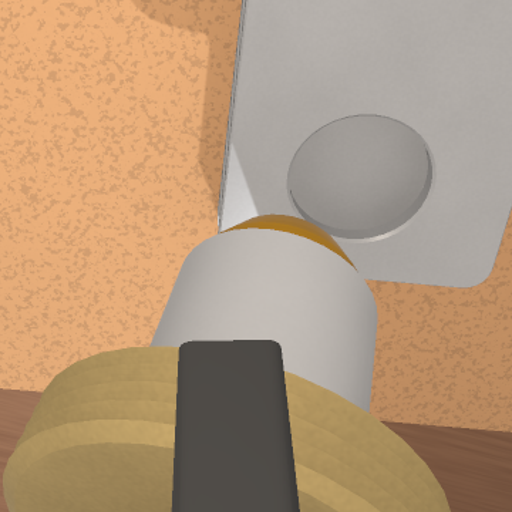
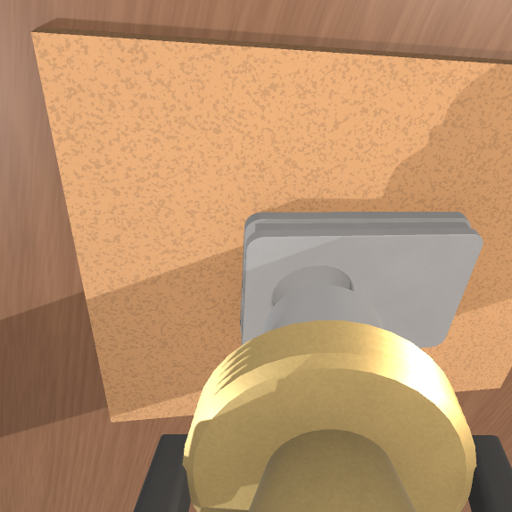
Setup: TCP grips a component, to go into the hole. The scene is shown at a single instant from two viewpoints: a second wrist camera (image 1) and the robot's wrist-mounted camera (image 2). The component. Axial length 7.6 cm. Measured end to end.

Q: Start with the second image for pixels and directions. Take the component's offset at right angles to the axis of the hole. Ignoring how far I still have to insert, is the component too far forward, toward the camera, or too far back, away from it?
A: It's too far forward.
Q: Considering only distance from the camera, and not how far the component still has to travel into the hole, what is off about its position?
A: It is too close to the camera
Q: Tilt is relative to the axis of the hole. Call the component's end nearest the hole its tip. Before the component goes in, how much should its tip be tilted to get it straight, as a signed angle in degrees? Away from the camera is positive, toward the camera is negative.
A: -16.0°
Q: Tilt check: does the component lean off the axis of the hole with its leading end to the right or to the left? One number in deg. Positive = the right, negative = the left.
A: 6.6
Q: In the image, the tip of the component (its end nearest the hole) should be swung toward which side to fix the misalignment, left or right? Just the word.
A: left
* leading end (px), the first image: (285,260)
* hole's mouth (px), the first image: (361,181)
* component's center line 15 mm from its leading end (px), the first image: (269,323)
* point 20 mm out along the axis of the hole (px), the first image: (379,234)
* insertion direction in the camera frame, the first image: [0.02, -0.41, 0.91]
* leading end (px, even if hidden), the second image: (322,316)
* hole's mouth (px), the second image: (312,297)
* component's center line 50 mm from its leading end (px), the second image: (328,458)
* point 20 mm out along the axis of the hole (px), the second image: (322,340)
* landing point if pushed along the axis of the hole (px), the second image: (308,261)
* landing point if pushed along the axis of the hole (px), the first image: (275,188)
